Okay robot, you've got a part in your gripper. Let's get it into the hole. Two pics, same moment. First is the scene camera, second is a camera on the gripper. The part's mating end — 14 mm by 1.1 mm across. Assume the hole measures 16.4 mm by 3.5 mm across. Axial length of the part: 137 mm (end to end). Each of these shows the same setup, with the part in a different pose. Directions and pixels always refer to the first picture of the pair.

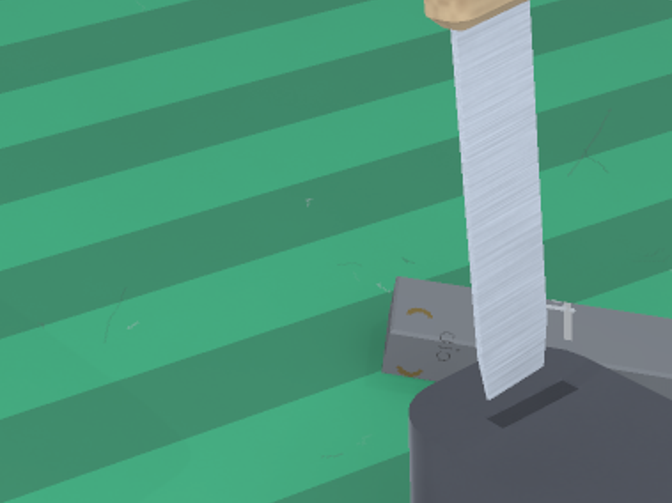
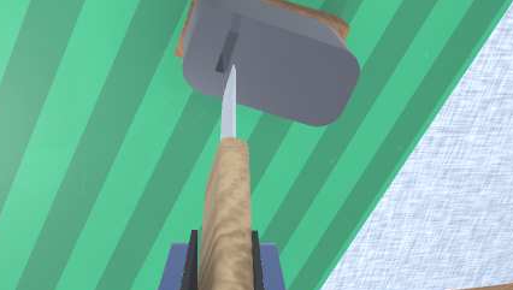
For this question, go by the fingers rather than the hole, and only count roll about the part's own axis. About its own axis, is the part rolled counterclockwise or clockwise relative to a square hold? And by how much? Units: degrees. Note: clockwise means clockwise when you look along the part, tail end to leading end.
Clockwise, 15.8°
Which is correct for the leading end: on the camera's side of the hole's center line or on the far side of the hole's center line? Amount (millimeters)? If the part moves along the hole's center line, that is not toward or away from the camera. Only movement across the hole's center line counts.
Camera's side, 7 mm
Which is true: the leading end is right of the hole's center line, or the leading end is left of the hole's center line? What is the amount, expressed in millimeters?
Left, 3 mm
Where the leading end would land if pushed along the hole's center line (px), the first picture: (514, 427)
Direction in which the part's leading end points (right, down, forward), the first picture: [0.19, 0.86, 0.48]
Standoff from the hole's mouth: 8 mm

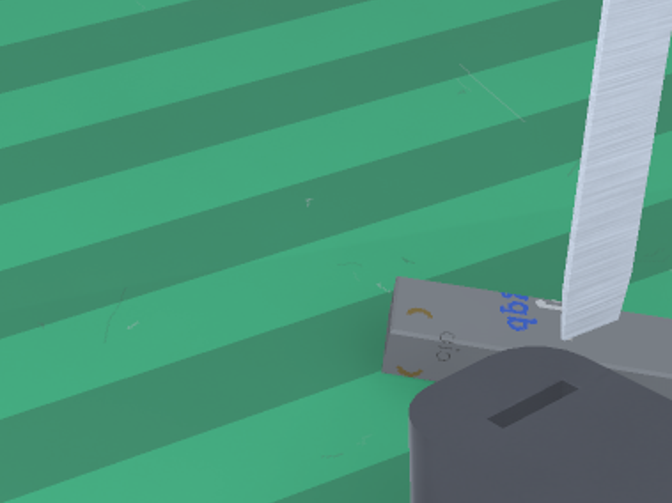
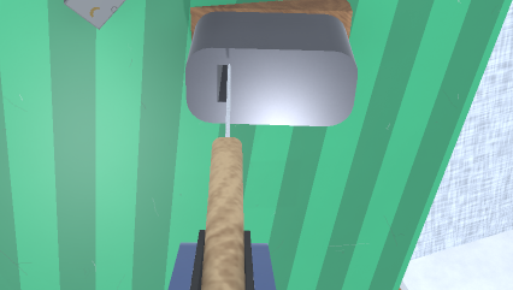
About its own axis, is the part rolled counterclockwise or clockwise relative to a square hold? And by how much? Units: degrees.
0.0°
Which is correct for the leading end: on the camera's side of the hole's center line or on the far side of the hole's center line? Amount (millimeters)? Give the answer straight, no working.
Far side, 4 mm
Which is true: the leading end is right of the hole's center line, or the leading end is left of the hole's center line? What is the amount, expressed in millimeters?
Right, 8 mm
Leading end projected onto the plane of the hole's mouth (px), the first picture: (587, 390)
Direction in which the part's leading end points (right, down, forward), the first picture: [0.02, 0.87, 0.49]
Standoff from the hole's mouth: 11 mm

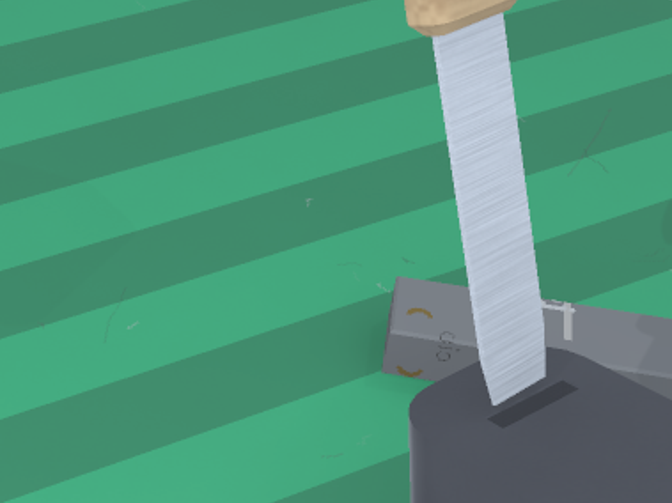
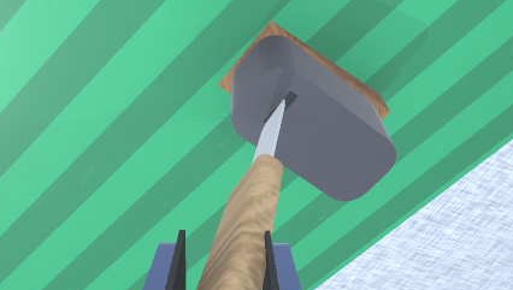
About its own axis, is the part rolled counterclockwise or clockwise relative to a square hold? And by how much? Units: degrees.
Clockwise, 32.0°
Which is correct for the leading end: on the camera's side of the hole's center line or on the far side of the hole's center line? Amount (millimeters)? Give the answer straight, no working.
0 mm
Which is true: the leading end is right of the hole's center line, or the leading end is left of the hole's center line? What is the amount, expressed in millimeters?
Left, 2 mm
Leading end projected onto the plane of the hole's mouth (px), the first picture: (518, 401)
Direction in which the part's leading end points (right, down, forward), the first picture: [0.22, 0.92, 0.33]
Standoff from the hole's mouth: 2 mm

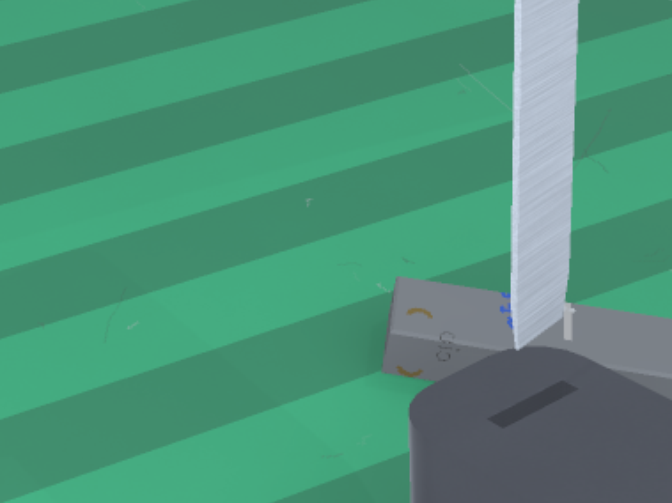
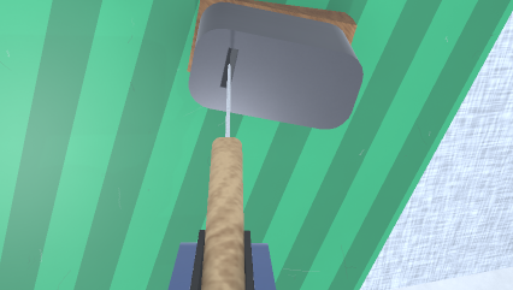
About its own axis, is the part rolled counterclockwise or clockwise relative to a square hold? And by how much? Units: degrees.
0.0°
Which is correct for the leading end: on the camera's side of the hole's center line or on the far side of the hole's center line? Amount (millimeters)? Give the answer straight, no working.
Far side, 1 mm
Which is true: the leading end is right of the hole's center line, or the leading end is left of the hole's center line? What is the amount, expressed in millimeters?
Right, 1 mm
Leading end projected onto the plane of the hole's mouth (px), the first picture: (537, 400)
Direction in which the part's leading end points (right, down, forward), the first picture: [0.12, 0.86, 0.50]
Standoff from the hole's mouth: 12 mm

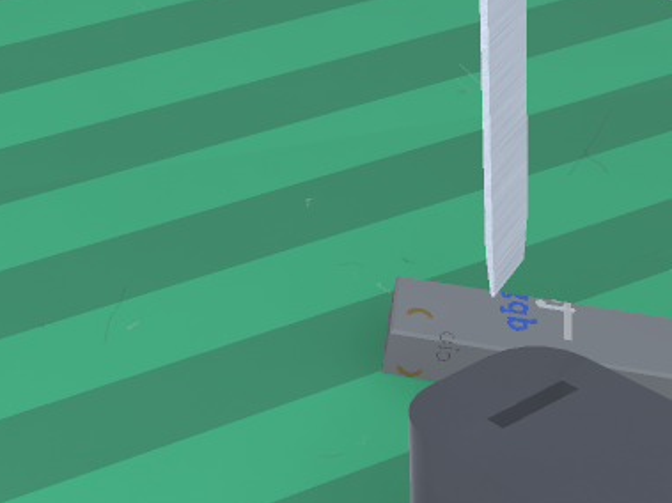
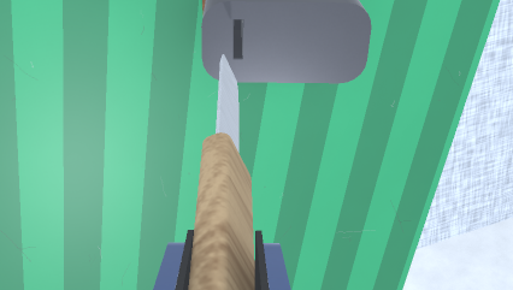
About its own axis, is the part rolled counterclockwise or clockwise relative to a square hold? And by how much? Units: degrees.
Counterclockwise, 23.9°
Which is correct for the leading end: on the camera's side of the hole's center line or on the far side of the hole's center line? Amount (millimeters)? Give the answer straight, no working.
0 mm
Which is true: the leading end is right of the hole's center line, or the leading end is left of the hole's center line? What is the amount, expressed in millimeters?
Left, 4 mm
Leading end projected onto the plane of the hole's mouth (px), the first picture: (506, 401)
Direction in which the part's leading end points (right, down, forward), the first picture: [0.15, 0.85, 0.51]
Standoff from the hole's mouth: 22 mm
